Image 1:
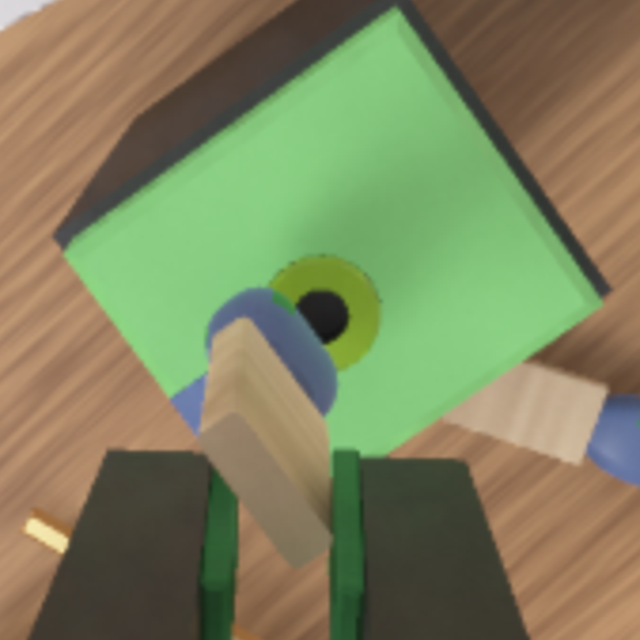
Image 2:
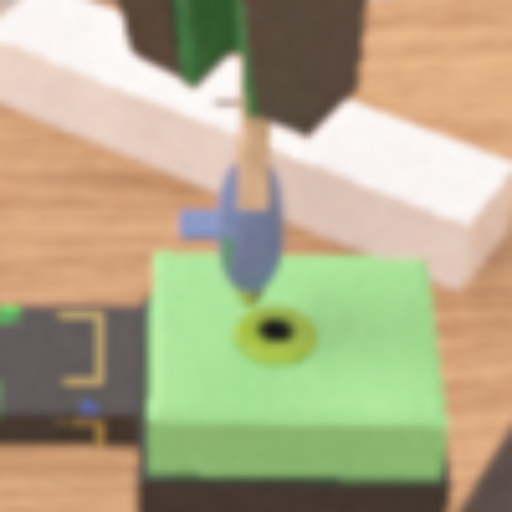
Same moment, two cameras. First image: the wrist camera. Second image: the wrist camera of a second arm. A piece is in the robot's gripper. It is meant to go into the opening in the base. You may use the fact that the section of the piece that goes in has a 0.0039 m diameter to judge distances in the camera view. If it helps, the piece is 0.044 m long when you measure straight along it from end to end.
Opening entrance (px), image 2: x=276, y=330
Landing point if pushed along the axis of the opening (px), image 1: x=273, y=320
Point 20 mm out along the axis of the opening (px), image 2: x=286, y=192
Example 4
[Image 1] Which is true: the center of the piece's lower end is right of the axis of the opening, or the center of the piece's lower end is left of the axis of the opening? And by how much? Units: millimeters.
Left, 3.8 mm
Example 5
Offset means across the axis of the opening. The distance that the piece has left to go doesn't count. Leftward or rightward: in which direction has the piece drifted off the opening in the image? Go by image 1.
Leftward
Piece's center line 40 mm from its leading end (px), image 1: x=266, y=473
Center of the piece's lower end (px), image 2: x=248, y=300
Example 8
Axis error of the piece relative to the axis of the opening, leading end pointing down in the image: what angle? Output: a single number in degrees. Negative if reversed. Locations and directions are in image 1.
-3
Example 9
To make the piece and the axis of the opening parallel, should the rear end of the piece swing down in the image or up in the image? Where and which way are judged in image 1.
Up
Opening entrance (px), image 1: x=321, y=316
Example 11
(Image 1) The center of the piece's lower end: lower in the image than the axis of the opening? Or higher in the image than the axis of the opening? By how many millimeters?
Lower, 0.3 mm
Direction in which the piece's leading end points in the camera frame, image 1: [0.03, -0.27, 0.96]
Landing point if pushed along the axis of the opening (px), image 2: x=247, y=318
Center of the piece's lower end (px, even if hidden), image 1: x=273, y=327
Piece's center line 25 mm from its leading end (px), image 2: x=253, y=127
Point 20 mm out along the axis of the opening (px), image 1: x=323, y=367
